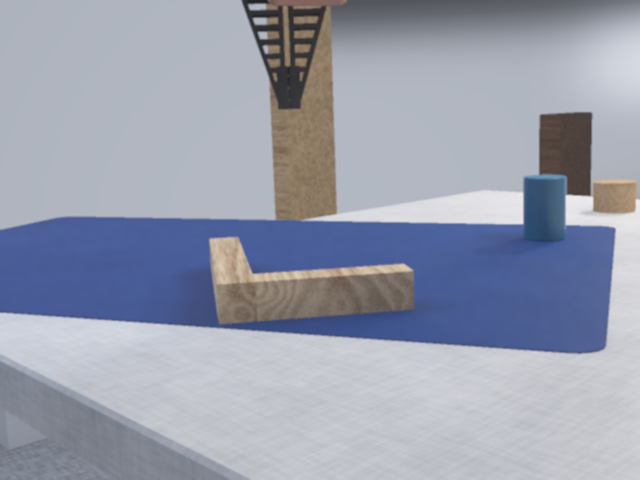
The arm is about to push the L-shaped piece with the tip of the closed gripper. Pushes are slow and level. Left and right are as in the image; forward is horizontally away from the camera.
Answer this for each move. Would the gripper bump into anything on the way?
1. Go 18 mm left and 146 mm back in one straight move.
No.
